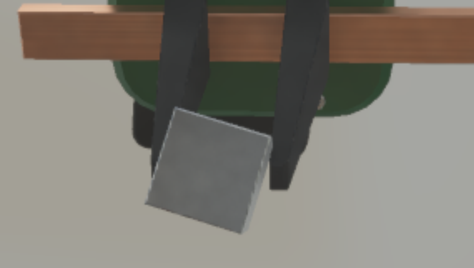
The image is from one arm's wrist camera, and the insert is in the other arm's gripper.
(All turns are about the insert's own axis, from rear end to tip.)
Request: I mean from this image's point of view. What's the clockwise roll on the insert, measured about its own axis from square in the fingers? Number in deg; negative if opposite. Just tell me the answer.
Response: +16
